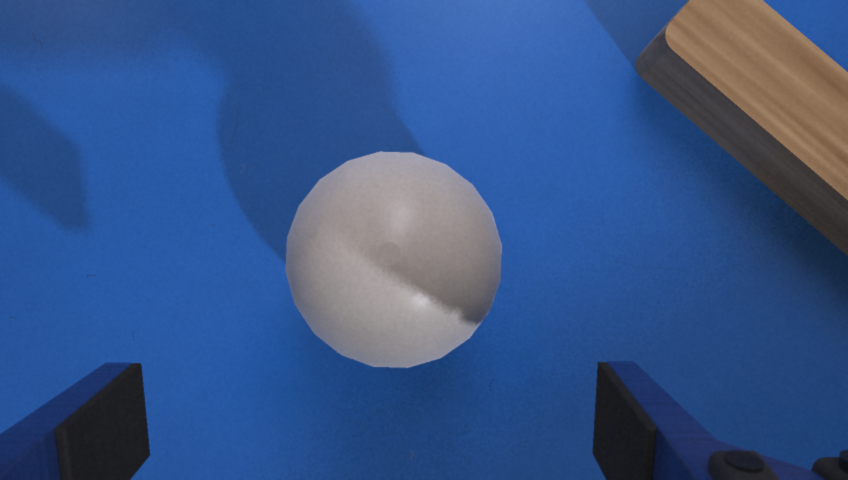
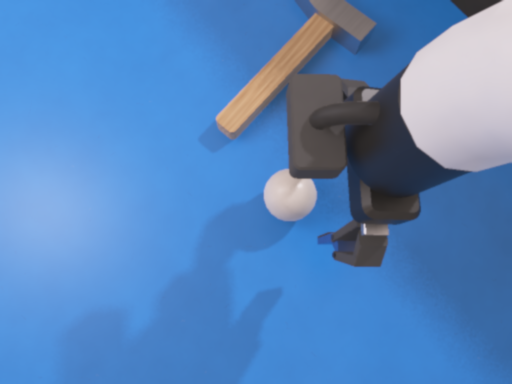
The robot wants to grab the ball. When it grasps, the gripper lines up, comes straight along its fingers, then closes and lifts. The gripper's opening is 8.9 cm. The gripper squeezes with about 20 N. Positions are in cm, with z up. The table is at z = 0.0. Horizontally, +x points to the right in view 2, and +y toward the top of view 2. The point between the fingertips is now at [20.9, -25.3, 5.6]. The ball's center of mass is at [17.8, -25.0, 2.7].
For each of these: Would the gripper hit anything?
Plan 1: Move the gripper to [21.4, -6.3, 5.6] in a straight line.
No
